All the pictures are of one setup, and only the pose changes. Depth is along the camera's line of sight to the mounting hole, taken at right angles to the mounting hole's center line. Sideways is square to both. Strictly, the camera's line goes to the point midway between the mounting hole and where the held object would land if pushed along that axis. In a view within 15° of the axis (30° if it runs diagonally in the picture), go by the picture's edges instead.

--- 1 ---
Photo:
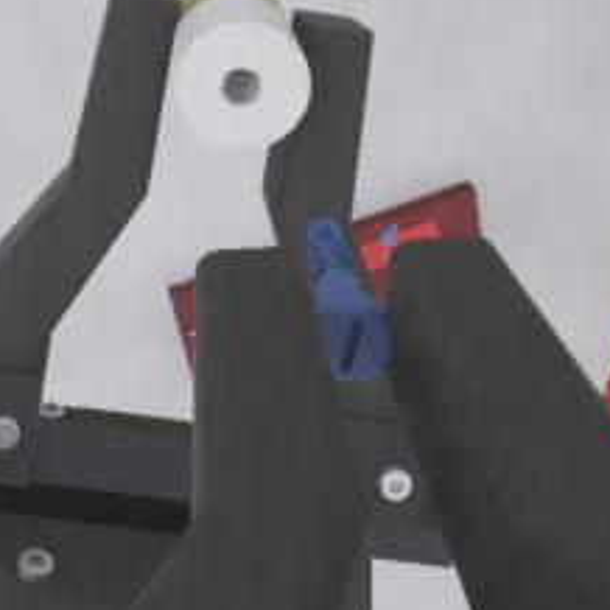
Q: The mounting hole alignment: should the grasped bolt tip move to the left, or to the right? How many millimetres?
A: Left, 4.0 mm
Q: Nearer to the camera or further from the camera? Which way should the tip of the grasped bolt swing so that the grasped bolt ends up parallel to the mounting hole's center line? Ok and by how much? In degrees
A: Nearer, 3.2°
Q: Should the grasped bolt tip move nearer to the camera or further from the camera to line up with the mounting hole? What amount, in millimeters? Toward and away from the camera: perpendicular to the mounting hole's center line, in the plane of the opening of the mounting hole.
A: Nearer, 6.3 mm
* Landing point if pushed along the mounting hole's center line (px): (284, 121)

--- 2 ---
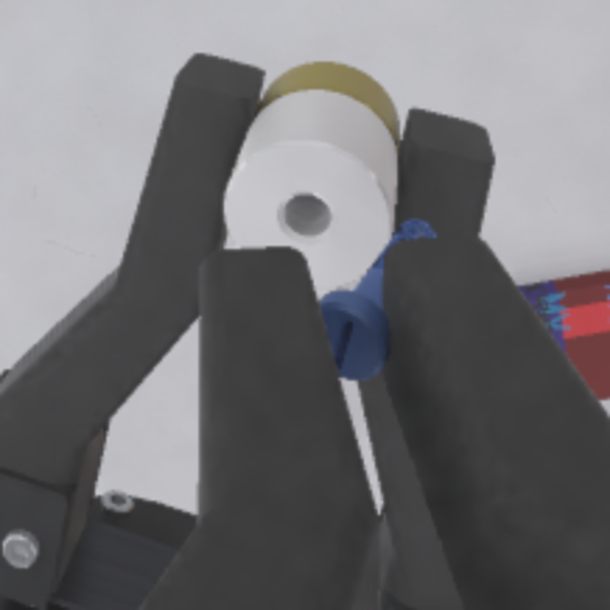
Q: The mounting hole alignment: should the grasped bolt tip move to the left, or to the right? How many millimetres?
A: Left, 11.6 mm
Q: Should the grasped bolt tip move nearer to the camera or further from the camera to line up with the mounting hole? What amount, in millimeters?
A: Further, 1.2 mm
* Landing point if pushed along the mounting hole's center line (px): (418, 227)

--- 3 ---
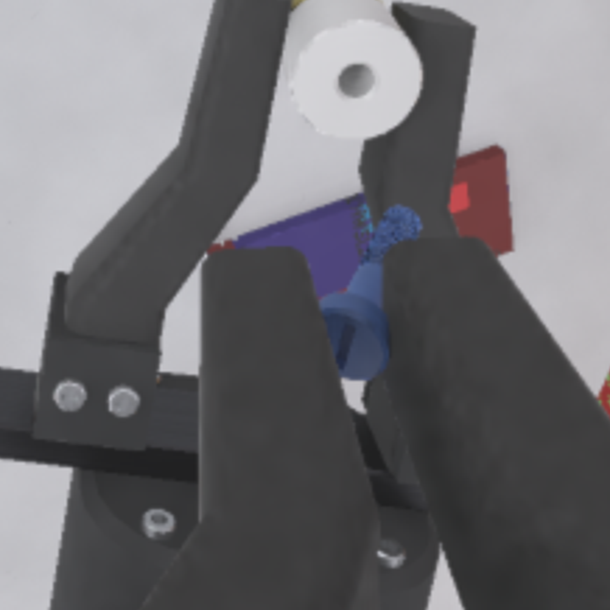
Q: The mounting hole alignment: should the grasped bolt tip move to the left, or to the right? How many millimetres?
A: Right, 2.4 mm
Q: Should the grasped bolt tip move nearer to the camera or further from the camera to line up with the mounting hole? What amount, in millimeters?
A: Further, 2.9 mm
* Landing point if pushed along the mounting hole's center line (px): (332, 73)

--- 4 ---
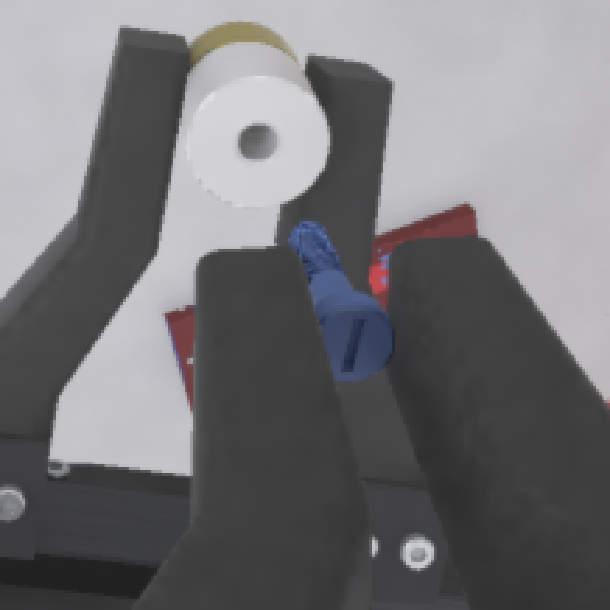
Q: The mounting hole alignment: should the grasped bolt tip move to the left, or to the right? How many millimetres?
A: Left, 2.0 mm
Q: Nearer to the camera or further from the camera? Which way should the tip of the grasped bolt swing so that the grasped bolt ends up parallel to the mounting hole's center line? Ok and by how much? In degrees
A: Nearer, 2.7°
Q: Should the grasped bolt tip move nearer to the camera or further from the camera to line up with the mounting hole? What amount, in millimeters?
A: Nearer, 1.5 mm
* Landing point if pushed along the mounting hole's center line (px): (277, 149)

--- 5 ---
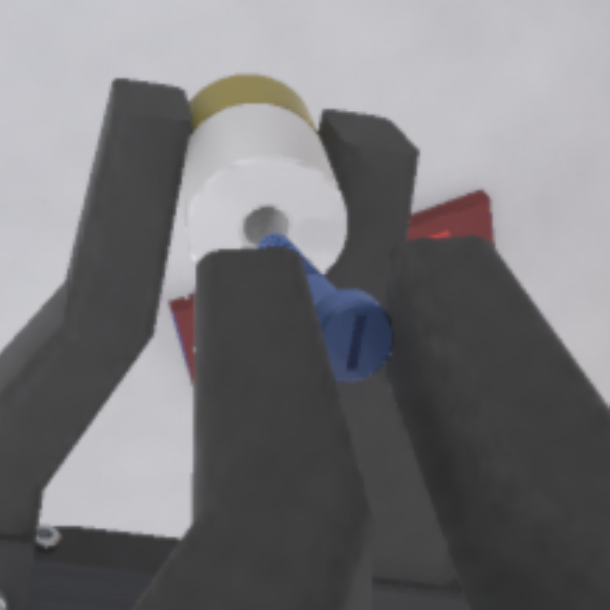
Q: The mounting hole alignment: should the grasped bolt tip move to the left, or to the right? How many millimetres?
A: Left, 0.3 mm
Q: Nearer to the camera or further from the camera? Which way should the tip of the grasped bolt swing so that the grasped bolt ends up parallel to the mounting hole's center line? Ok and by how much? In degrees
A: Nearer, 6.7°
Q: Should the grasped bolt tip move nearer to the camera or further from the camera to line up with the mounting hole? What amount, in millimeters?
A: Further, 1.3 mm
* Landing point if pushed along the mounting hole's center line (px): (266, 219)

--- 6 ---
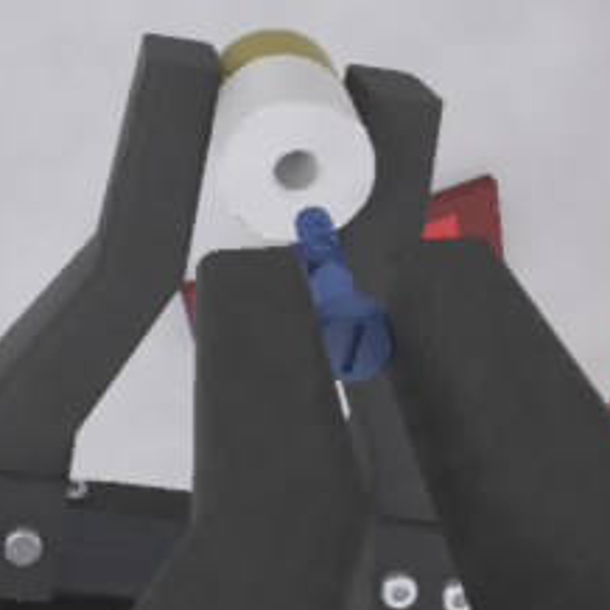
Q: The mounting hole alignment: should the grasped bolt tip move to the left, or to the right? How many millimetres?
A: 0.0 mm
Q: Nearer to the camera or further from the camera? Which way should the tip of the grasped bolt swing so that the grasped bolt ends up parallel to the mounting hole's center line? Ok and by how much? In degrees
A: 0.0°
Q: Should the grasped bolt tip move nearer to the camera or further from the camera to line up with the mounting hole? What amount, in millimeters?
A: 0.0 mm
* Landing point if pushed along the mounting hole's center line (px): (297, 173)

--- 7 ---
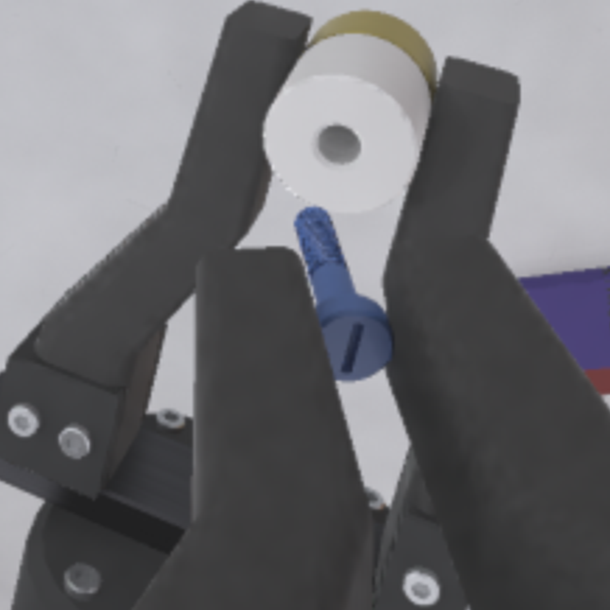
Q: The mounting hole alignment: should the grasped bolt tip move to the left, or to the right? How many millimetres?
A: Left, 0.5 mm
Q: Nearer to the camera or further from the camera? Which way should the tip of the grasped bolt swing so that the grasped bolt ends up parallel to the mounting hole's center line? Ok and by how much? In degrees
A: Nearer, 6.9°
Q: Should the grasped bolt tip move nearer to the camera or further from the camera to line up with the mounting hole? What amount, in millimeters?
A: Nearer, 1.3 mm
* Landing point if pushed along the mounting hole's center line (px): (338, 157)
